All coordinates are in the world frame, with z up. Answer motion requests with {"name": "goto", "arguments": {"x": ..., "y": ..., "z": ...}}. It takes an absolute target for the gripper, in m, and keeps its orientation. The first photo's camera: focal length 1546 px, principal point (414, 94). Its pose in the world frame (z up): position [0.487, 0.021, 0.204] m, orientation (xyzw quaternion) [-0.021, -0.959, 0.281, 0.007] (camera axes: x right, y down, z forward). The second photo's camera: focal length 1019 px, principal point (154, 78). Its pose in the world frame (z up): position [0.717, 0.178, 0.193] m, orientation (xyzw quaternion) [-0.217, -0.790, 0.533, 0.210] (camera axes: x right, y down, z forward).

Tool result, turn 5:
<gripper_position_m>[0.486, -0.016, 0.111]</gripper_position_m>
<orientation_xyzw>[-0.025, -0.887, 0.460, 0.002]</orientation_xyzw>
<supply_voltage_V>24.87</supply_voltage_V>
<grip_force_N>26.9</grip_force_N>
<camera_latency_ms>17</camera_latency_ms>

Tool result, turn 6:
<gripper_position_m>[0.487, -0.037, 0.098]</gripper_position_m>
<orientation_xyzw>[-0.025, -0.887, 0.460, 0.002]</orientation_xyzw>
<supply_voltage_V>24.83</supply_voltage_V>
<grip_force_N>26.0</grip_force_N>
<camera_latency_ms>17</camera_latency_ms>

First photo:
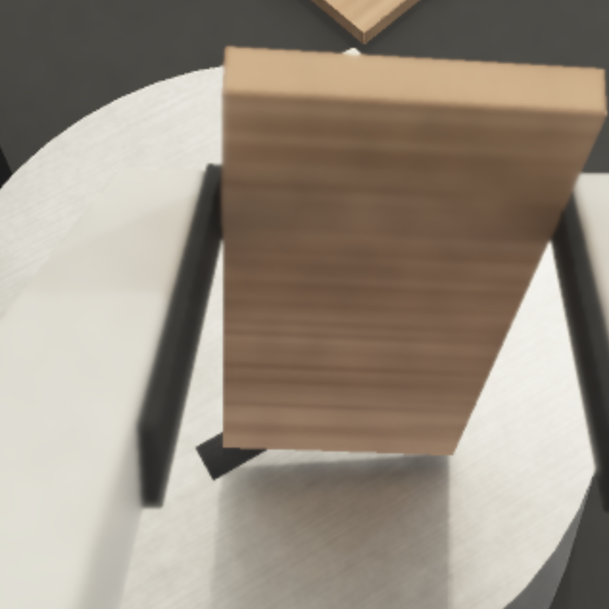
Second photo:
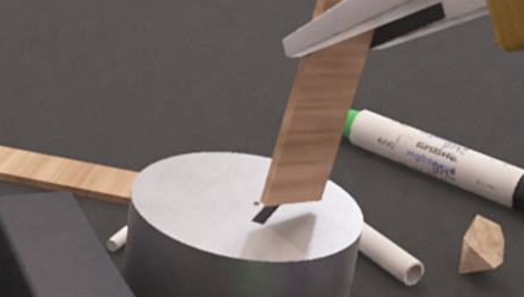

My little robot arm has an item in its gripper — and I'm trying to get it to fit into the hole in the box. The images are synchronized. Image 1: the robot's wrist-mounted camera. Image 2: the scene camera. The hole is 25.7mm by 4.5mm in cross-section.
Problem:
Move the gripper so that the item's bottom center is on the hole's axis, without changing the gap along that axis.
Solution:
{"name": "goto", "arguments": {"x": 0.491, "y": -0.042, "z": 0.098}}
